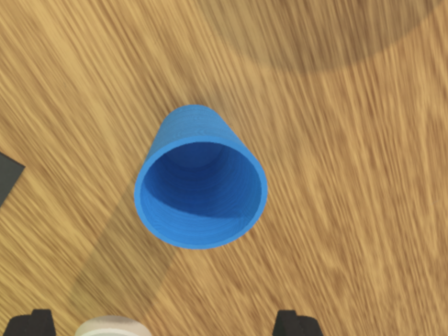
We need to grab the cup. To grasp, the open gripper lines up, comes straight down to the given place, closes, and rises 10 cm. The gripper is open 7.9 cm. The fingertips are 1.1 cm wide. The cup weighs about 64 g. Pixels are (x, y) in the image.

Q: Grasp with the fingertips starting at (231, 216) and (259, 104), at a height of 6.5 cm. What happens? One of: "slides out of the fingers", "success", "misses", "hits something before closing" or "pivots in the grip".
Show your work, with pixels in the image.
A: Way in: a finger hits the cup at (224, 241).
Answer: hits something before closing
